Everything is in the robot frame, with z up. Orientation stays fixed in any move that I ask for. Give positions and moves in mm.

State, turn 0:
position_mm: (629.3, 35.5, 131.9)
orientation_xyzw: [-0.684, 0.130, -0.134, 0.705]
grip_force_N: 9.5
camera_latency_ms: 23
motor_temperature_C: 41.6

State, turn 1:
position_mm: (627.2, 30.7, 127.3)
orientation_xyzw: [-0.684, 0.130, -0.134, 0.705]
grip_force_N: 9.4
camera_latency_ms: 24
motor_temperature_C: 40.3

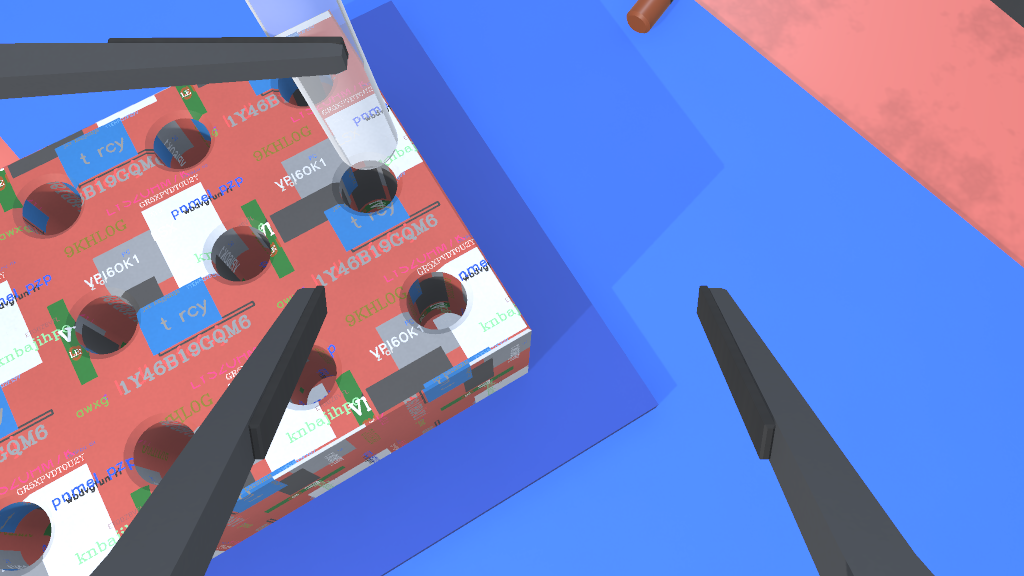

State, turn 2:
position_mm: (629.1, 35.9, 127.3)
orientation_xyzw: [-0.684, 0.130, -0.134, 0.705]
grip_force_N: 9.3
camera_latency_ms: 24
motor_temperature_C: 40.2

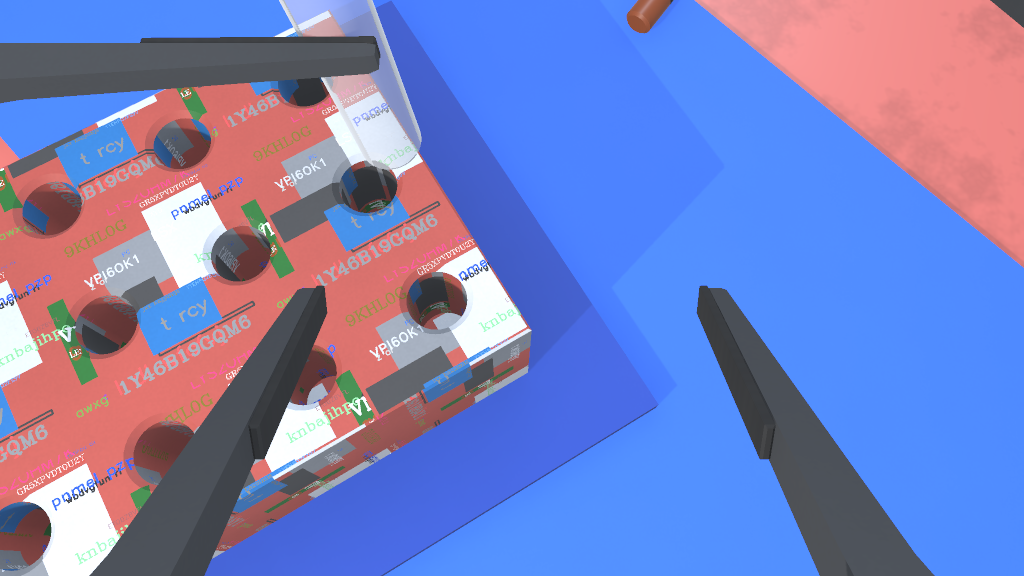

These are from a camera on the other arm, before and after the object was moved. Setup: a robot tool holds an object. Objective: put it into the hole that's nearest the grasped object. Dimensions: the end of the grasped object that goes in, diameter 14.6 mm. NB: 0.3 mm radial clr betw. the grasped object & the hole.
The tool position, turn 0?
(629.3, 35.5, 131.9)
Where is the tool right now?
(629.1, 35.9, 127.3)
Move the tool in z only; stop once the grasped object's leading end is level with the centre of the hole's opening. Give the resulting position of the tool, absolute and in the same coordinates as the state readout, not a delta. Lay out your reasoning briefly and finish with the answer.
Now at (629.1, 35.9, 127.3)
Move by (0.0, 0.0, -21.3)
x: 629.1 + 0.0 = 629.1
y: 35.9 + 0.0 = 35.9
z: 127.3 - 21.3 = 106.0
So: (629.1, 35.9, 106.0)
